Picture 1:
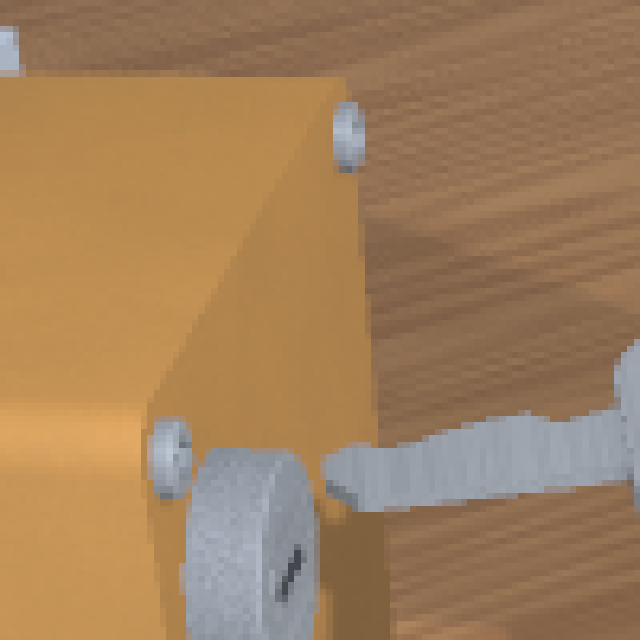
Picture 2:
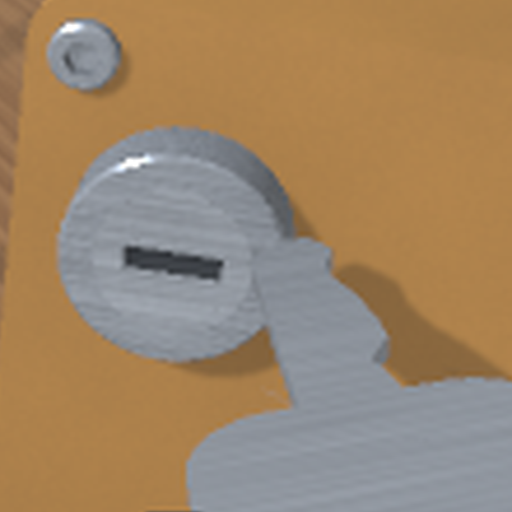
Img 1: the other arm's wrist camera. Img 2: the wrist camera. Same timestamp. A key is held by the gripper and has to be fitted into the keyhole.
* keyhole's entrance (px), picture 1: (290, 574)
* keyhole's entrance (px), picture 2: (172, 263)
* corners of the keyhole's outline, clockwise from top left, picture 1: (300, 538), (303, 560), (280, 610), (278, 588)
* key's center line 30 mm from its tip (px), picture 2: (363, 427)
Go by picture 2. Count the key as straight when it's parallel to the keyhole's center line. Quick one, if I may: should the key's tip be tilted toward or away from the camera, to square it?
Toward
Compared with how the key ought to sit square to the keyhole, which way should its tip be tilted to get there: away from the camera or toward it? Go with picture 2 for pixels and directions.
Toward it
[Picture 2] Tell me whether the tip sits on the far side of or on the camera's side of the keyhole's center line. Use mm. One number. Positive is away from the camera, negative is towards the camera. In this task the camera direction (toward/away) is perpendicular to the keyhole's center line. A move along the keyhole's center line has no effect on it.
-4.8
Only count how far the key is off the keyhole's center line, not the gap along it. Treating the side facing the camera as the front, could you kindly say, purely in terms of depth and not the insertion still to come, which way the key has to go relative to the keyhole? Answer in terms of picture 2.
Toward the back
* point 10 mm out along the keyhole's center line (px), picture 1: (398, 579)
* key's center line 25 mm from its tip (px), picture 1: (592, 445)
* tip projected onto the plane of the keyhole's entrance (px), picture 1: (312, 476)
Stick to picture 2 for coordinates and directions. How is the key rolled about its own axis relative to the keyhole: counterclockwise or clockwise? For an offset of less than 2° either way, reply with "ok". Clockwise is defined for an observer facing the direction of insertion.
counterclockwise
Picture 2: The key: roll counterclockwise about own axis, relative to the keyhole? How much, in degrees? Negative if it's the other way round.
13
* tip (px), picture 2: (293, 248)
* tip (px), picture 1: (325, 477)
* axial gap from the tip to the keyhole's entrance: 1.2 mm
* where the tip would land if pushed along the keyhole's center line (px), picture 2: (294, 242)
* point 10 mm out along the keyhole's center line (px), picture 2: (156, 317)
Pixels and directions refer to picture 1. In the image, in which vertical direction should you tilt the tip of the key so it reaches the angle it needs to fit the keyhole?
Up
